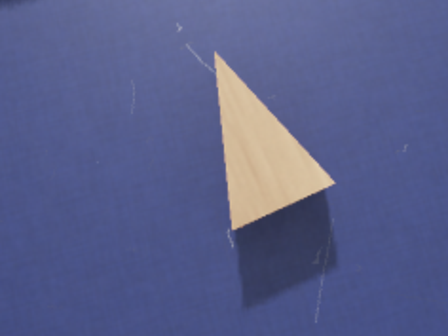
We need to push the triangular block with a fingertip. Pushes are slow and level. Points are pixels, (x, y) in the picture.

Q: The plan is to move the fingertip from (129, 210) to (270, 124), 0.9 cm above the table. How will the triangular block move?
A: It slides, and turns clockwise by about 40° (seen from above).
